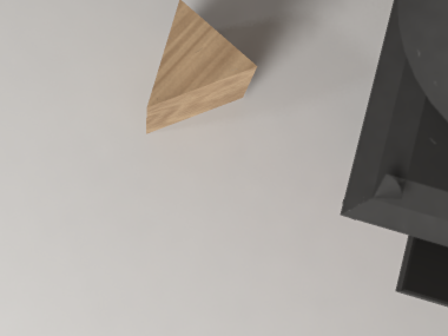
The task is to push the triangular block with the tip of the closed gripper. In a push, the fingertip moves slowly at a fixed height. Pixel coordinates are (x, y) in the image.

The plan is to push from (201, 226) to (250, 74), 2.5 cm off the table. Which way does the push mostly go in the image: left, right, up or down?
up

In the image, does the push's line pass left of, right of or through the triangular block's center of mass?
Right of it

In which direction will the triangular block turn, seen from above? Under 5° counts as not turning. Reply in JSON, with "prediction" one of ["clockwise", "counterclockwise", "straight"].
{"prediction": "counterclockwise"}
